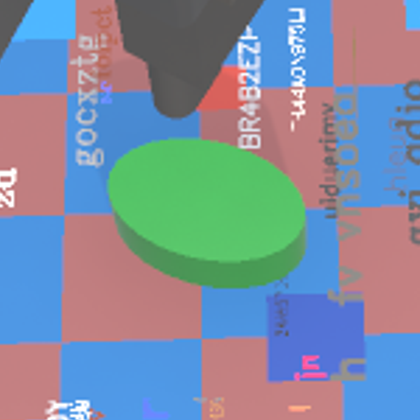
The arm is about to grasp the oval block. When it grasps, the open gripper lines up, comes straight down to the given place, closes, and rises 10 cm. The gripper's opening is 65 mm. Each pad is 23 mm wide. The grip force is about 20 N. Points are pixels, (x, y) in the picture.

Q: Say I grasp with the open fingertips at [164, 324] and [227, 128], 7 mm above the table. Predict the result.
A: It's held firmly, and lifts cleanly.
